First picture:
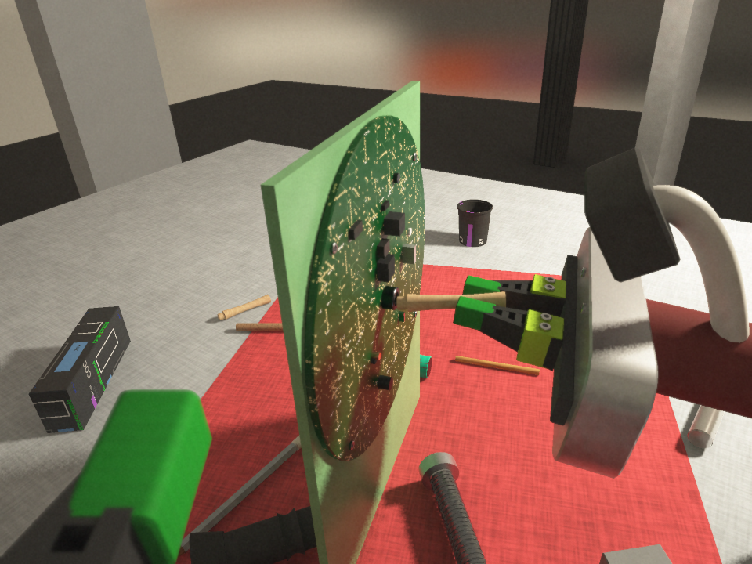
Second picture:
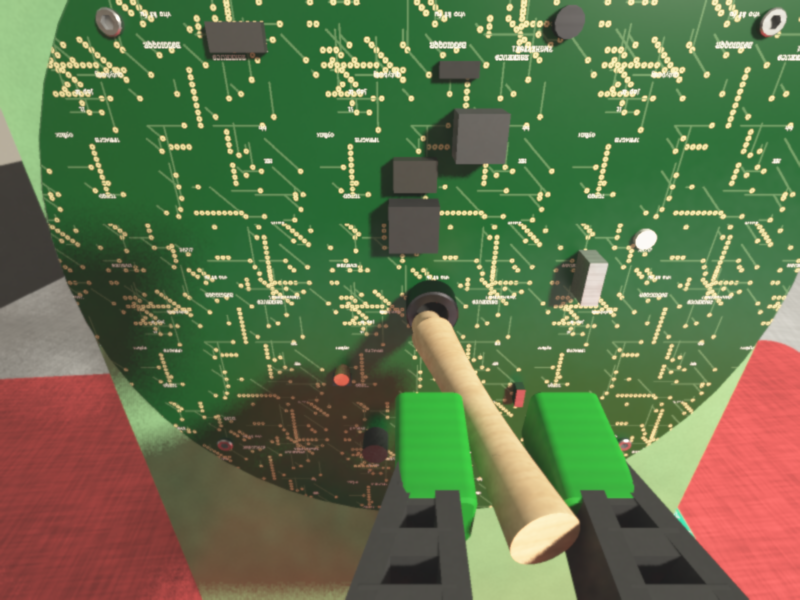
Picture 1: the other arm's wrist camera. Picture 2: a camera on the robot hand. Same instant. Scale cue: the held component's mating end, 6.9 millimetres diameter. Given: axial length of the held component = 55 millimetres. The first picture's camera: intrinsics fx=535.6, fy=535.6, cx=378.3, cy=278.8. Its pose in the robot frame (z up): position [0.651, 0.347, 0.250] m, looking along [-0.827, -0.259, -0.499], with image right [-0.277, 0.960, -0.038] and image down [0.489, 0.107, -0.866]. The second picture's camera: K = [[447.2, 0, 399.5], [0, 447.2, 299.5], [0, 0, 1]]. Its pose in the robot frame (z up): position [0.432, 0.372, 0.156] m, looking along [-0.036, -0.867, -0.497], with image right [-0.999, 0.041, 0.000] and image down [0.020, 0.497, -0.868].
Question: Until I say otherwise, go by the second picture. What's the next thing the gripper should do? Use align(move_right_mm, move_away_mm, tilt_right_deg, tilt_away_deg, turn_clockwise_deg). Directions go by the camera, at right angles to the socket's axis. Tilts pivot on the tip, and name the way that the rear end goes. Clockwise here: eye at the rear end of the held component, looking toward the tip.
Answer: align(1.7, -1.4, -13, 1, 0)
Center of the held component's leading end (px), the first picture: [397, 303]
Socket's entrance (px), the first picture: [396, 298]
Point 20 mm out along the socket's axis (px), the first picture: [433, 304]
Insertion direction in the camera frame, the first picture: [-0.95, -0.13, 0.29]
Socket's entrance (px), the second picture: [432, 315]
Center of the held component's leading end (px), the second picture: [425, 323]
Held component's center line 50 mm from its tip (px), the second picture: [526, 505]
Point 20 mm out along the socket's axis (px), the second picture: [439, 370]
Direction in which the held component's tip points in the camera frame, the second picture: [-0.22, -0.44, 0.87]
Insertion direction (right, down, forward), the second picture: [0.00, -0.50, 0.87]
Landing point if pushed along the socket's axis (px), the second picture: [425, 321]
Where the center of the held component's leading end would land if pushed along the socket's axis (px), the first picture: [395, 302]
